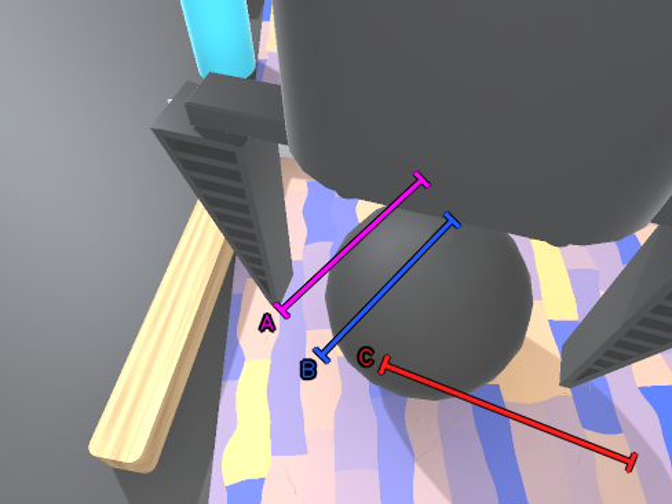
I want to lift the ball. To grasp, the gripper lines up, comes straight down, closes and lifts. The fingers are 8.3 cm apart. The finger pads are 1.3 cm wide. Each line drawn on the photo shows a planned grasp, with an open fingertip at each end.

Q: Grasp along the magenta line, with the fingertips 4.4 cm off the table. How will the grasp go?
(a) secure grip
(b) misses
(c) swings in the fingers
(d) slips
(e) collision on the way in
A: d
